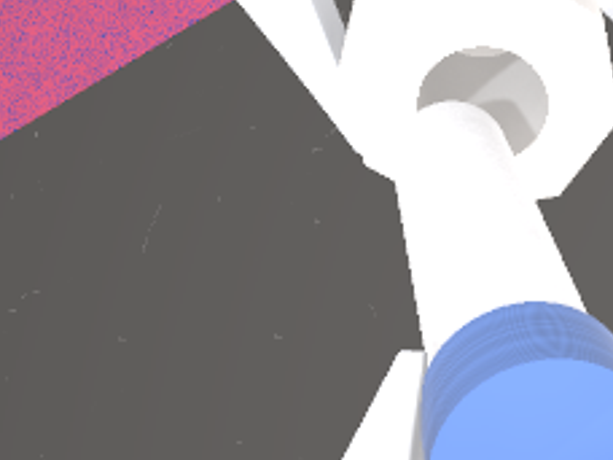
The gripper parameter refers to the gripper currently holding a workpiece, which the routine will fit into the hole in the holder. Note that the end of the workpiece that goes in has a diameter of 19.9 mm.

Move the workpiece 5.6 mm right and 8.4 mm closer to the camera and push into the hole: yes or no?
No. Tilt the workpiece's back end 7 deg left and 11 deg farther from the camera, pivoting on its tip. Then make that move, and guide it straight in.
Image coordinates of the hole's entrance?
[483, 106]
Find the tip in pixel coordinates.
[449, 155]
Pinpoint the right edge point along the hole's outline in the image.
[548, 107]
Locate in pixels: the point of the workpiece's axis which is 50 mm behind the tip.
[486, 272]
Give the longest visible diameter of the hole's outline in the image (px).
132 px
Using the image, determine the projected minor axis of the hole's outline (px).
117 px
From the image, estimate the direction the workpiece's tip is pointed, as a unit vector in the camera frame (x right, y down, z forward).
[-0.17, -0.25, 0.95]
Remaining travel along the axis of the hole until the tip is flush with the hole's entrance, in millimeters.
2.2 mm
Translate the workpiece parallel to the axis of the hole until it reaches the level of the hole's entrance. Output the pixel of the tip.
[449, 148]
